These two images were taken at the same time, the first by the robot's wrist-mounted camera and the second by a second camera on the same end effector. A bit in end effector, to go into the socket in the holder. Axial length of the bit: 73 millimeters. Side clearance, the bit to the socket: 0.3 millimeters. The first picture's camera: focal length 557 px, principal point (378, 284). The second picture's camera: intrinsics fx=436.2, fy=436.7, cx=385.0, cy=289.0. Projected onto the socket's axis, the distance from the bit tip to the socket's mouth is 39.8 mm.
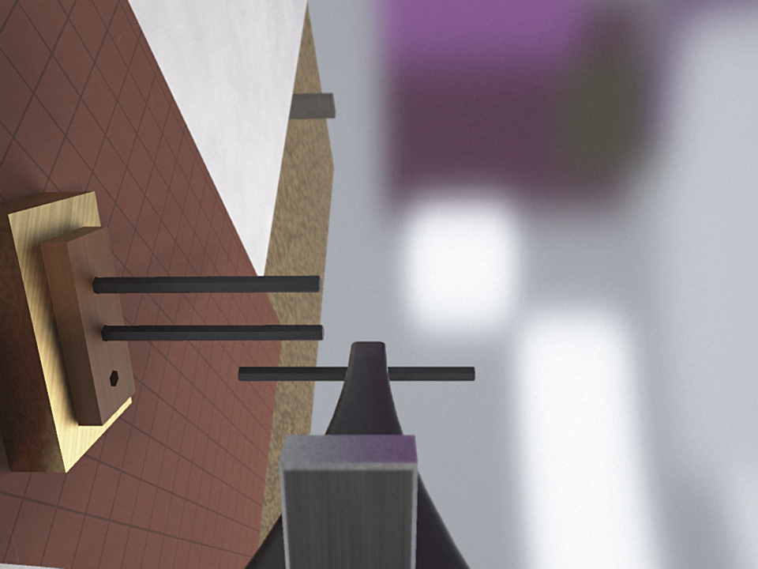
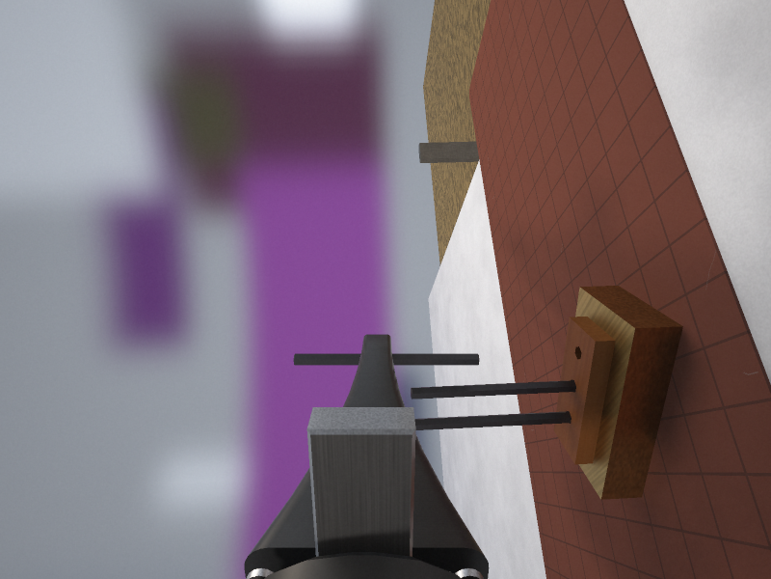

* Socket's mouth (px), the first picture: (114, 378)
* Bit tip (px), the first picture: (239, 373)
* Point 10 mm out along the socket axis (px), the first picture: (145, 378)
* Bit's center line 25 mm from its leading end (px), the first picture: (320, 373)
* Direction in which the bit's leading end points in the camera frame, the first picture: [-1.00, 0.00, 0.00]
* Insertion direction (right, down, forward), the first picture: [-1.00, 0.01, 0.05]
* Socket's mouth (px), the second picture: (578, 352)
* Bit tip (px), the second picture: (478, 359)
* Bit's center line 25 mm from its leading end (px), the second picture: (415, 359)
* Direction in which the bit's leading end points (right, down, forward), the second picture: [1.00, 0.00, 0.00]
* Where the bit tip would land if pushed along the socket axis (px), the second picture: (577, 355)
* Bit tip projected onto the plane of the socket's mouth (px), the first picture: (114, 373)

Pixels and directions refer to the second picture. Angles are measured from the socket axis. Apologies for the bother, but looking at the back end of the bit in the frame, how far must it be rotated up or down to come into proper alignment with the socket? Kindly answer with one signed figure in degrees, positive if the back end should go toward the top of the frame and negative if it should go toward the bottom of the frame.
-2°

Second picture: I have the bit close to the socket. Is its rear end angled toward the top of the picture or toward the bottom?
Top

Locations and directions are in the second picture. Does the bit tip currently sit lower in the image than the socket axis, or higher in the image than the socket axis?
Lower

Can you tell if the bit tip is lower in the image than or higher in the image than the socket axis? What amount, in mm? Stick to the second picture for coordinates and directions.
0.9 mm lower

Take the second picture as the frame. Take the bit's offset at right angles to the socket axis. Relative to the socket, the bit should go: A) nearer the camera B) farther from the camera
A

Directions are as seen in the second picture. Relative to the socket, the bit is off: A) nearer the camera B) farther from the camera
B

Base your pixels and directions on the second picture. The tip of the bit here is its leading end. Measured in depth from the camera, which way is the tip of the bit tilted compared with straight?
Toward the camera
